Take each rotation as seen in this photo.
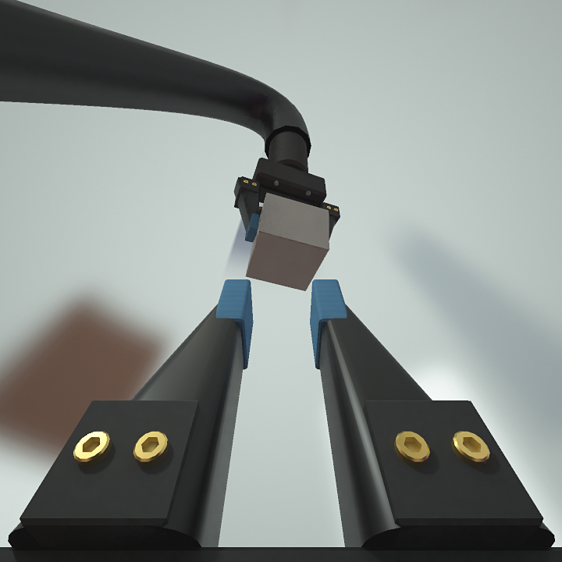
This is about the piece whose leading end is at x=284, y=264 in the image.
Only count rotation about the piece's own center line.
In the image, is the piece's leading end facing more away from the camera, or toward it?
toward

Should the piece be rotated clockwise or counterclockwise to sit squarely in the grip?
clockwise

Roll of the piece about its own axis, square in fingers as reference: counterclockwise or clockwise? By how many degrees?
counterclockwise, 4°
